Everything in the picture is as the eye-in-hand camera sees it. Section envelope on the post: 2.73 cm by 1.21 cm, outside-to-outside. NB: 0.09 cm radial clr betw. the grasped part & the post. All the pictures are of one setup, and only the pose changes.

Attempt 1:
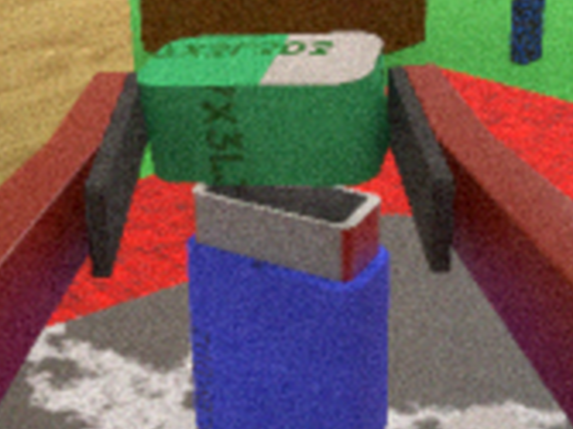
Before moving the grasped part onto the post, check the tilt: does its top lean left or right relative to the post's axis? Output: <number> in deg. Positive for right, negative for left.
-6

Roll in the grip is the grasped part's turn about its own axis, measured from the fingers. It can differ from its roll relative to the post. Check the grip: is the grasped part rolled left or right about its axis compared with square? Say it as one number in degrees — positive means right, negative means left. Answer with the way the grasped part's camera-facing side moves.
-15
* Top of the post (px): [284, 193]
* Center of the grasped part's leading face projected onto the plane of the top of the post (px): [273, 199]
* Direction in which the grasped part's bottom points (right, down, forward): [0.14, 0.93, 0.34]

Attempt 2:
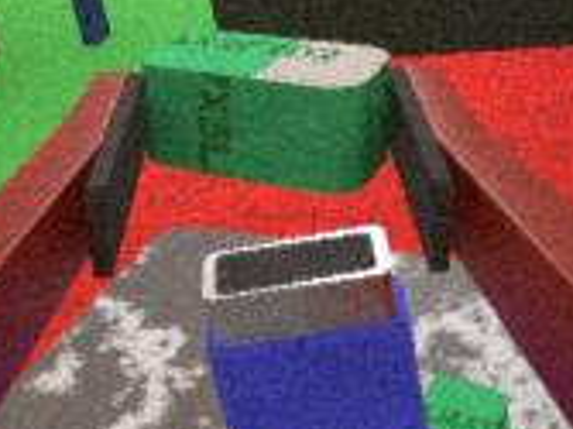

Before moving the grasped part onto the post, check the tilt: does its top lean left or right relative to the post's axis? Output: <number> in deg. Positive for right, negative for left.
10

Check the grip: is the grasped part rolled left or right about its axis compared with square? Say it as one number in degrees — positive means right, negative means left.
-24
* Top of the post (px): [294, 262]
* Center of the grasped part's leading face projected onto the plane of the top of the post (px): [285, 240]
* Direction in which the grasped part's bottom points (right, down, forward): [0.04, 0.96, 0.29]

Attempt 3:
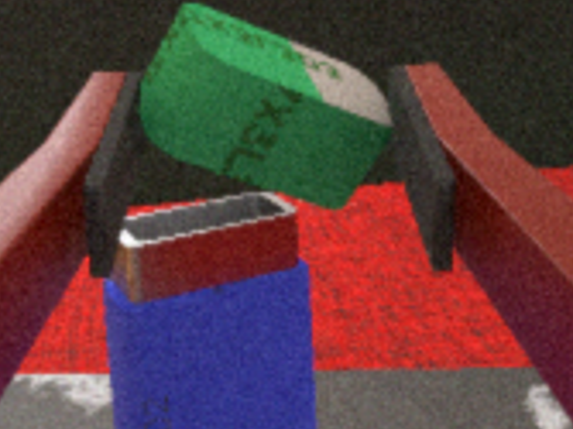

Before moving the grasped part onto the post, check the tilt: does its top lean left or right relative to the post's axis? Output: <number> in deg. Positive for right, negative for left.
31

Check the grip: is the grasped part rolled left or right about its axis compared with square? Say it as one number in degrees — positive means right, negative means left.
16
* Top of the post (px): [202, 216]
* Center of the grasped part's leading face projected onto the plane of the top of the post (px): [244, 216]
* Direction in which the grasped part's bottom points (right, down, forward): [-0.47, 0.83, 0.31]

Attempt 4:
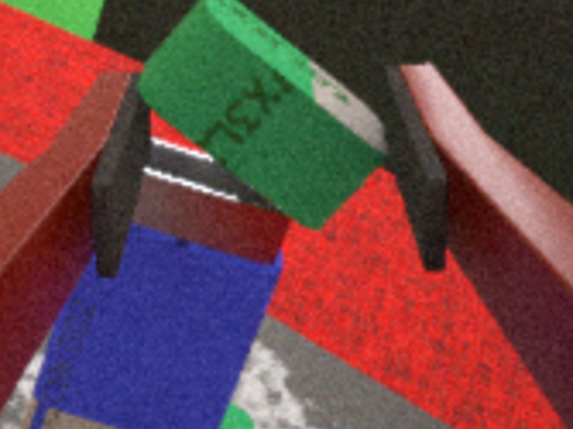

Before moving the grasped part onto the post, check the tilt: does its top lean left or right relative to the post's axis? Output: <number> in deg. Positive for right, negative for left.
21

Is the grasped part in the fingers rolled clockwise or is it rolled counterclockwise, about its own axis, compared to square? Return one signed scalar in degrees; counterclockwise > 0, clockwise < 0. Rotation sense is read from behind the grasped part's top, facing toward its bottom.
0
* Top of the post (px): [208, 173]
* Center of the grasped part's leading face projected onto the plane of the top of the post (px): [216, 183]
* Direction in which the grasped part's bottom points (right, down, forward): [-0.64, 0.73, 0.24]

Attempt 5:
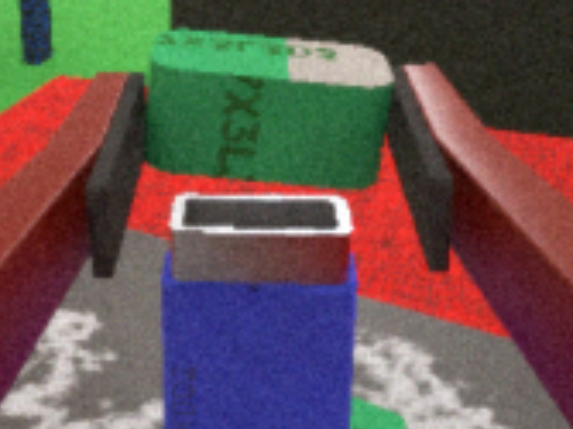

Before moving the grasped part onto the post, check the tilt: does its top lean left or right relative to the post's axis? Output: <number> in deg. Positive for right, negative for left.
5

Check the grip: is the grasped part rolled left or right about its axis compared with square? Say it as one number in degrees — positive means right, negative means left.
0
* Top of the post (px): [260, 213]
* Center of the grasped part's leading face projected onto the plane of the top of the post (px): [259, 225]
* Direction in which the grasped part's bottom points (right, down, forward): [-0.09, 0.95, 0.30]

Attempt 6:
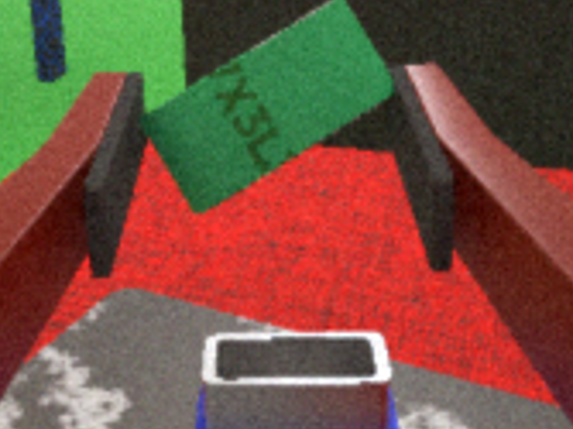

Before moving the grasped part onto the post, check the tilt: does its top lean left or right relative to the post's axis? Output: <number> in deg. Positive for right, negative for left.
-30

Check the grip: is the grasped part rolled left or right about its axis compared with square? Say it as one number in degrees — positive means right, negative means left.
7
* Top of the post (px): [295, 357]
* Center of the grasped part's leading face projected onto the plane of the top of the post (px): [296, 338]
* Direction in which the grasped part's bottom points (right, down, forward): [0.52, 0.85, -0.01]

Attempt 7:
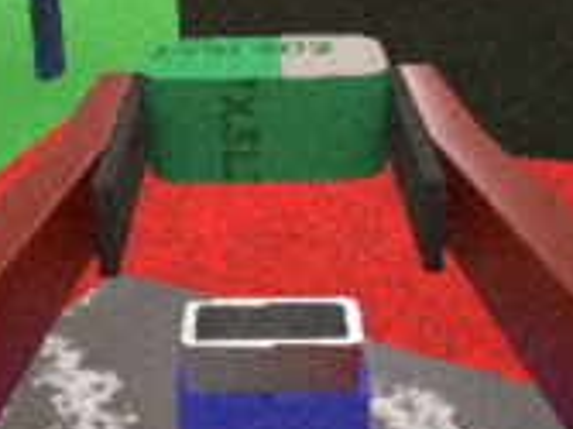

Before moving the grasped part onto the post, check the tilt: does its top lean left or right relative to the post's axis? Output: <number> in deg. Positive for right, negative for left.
0

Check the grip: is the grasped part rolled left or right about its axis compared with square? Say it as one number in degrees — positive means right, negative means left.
0
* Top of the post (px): [271, 321]
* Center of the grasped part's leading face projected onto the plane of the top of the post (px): [271, 321]
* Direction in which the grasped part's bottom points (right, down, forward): [0.04, 0.96, 0.29]

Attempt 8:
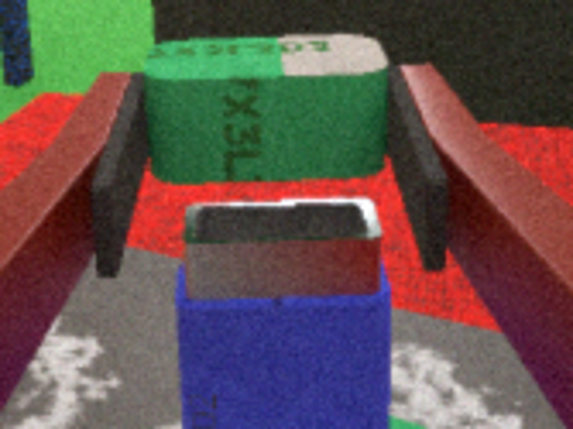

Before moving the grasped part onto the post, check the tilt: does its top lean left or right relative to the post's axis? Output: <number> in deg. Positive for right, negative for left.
0

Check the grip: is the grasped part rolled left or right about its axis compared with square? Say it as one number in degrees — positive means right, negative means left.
2
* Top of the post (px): [280, 220]
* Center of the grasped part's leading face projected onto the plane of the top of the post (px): [267, 193]
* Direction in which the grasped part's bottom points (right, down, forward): [0.04, 0.96, 0.28]
